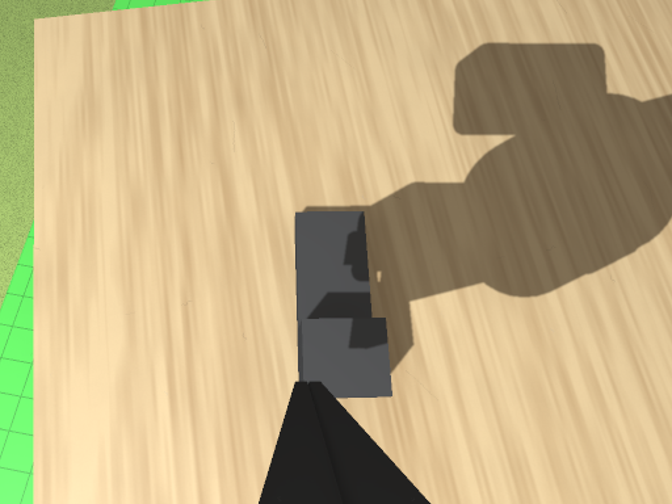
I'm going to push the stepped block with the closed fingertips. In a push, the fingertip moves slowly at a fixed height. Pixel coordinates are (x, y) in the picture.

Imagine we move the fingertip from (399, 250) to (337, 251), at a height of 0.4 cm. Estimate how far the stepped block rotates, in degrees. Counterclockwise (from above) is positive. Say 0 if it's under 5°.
20
